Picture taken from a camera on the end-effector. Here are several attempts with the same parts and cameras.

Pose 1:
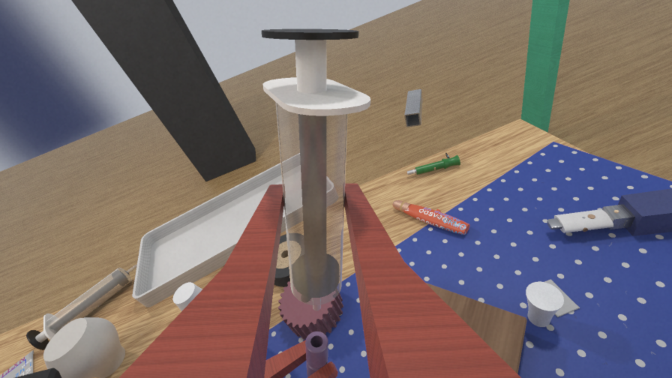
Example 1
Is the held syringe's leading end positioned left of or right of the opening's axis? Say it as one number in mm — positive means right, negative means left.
0.2
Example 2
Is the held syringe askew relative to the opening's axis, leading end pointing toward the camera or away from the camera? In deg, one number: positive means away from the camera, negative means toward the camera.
-0.5
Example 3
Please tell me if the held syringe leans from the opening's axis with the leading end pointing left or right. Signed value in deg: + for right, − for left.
0.3
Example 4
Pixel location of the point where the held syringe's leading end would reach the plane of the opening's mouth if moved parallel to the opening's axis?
(317, 340)

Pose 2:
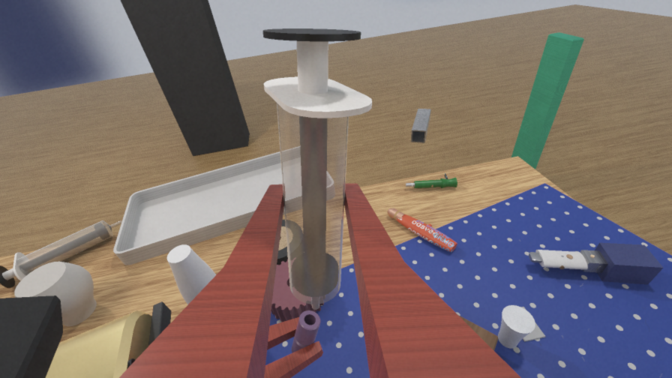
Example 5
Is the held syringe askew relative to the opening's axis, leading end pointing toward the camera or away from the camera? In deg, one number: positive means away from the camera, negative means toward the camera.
2.6
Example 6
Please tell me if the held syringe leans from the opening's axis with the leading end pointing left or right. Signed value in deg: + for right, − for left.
11.1
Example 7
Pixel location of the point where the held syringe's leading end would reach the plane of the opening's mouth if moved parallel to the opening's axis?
(307, 334)

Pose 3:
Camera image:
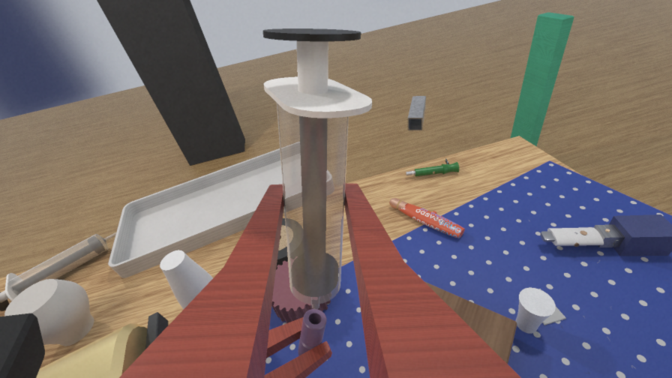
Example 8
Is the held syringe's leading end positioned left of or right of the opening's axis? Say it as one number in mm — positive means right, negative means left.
-0.8
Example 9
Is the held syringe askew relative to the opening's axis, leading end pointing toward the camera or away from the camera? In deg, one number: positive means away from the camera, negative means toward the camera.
1.7
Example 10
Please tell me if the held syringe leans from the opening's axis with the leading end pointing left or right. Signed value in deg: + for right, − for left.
7.5
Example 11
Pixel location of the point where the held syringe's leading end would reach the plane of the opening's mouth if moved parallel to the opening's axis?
(312, 320)

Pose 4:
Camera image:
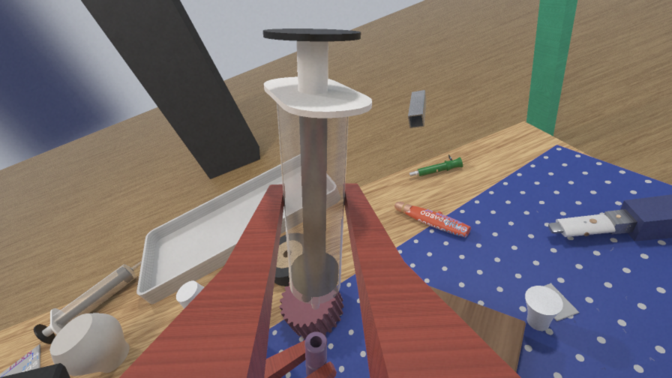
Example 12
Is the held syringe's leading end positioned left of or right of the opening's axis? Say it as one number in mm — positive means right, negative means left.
0.0
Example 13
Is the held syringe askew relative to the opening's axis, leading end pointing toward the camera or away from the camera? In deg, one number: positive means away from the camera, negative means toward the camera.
0.0
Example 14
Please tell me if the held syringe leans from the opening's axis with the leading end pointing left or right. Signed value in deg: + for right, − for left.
0.0
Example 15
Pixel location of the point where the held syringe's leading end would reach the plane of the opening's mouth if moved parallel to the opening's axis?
(316, 341)

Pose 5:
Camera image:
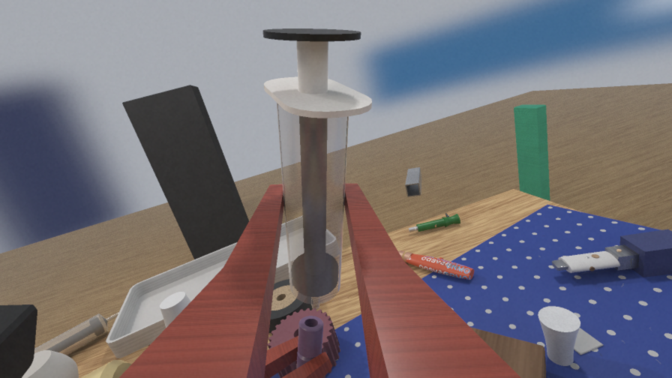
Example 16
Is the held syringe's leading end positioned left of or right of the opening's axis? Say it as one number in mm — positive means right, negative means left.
1.4
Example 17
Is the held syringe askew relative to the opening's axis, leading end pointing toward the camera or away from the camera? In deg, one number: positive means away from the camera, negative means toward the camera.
20.7
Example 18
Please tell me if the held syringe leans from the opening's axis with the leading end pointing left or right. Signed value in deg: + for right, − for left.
2.9
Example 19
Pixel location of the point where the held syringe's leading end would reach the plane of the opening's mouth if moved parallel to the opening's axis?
(314, 321)

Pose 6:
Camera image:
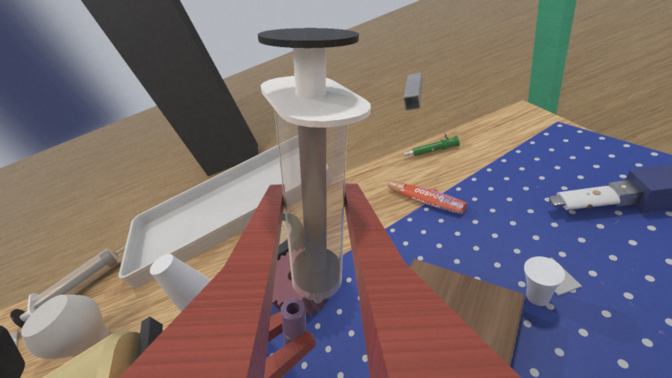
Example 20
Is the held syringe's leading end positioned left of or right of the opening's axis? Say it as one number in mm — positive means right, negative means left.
10.9
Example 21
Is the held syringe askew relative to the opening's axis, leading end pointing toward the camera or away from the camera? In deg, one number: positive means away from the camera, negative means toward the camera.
3.3
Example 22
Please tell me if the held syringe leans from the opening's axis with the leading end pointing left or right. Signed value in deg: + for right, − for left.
1.2
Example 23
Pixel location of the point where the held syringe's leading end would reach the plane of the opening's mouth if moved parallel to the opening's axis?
(317, 300)

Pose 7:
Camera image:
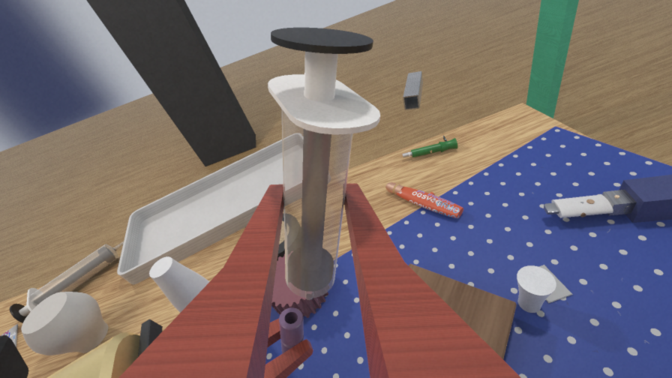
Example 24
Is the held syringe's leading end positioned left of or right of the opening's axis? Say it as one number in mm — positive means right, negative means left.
8.3
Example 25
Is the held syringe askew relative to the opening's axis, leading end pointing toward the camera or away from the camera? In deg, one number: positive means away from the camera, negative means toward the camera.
3.6
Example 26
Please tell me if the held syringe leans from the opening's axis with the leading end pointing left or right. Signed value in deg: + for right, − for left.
-1.7
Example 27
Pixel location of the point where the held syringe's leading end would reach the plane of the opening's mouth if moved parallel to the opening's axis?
(309, 306)

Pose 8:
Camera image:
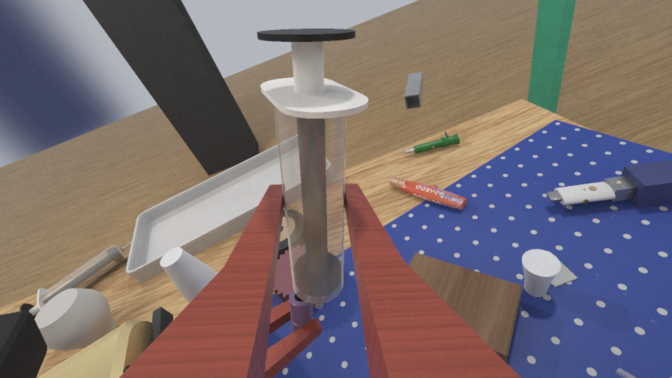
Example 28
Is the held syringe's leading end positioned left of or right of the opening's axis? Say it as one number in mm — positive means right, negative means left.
8.1
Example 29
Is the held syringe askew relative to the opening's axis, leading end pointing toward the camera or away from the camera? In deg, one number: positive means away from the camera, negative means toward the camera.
0.1
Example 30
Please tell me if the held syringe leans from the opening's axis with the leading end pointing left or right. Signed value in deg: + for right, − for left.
1.6
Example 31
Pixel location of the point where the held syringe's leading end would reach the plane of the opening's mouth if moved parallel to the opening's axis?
(319, 307)
